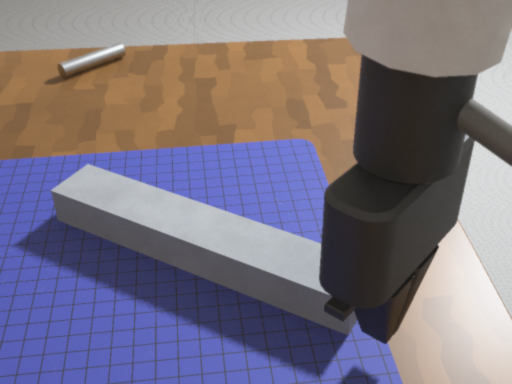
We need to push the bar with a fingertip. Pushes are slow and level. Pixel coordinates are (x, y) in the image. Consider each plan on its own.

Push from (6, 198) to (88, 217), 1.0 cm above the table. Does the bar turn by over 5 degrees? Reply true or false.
false

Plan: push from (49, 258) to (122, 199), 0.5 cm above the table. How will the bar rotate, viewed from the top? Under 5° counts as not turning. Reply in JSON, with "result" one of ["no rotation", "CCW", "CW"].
{"result": "CW"}

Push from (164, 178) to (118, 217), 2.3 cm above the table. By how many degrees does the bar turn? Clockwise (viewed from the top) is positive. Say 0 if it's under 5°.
-20

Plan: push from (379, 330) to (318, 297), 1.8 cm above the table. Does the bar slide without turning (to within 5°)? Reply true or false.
true

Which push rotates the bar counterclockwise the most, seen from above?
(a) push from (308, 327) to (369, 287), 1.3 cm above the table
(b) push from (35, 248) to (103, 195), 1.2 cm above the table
(a)

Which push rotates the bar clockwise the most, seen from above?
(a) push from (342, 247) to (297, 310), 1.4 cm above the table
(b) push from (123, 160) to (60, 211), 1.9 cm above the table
(a)

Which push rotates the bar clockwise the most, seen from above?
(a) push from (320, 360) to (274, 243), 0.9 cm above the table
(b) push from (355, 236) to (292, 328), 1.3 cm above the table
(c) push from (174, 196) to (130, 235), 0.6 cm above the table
(b)
